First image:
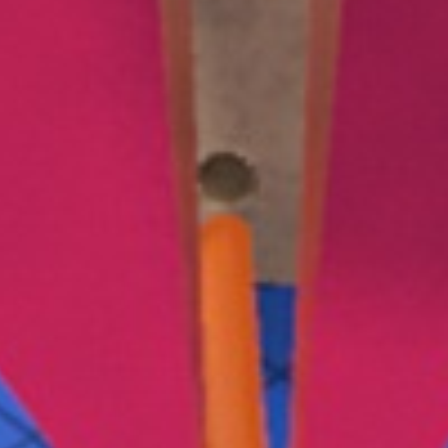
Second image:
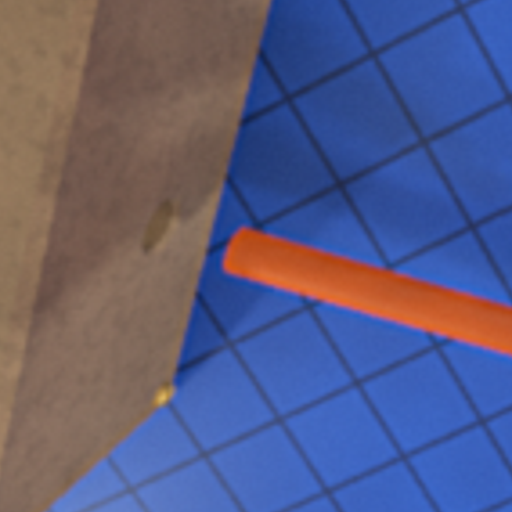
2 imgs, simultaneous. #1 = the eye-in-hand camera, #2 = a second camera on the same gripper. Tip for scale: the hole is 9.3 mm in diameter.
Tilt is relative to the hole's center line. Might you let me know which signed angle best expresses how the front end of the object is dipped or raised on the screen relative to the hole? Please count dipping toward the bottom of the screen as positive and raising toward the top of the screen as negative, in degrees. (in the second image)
+3°
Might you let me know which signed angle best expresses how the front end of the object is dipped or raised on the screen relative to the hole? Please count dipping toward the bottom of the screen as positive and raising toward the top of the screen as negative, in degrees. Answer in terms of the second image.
+3°
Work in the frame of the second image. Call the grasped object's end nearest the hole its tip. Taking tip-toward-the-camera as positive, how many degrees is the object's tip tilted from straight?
-2 degrees
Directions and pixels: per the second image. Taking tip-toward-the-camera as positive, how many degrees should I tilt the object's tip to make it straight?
2 degrees
